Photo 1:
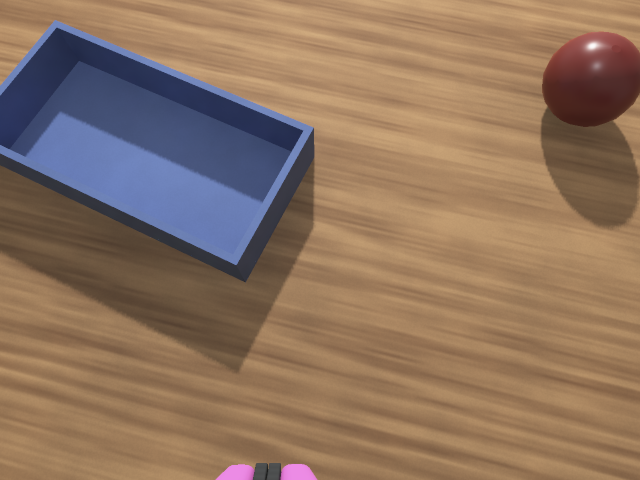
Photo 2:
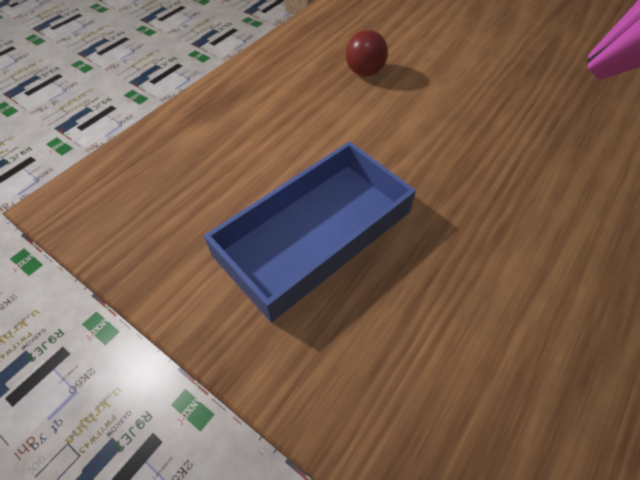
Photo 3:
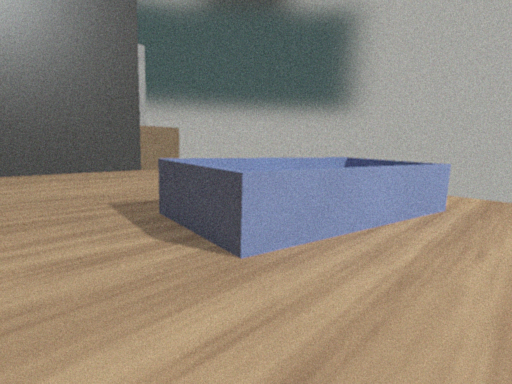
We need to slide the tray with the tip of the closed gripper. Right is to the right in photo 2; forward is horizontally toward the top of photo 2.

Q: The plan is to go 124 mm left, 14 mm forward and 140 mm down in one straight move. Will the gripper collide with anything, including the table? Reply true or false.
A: true
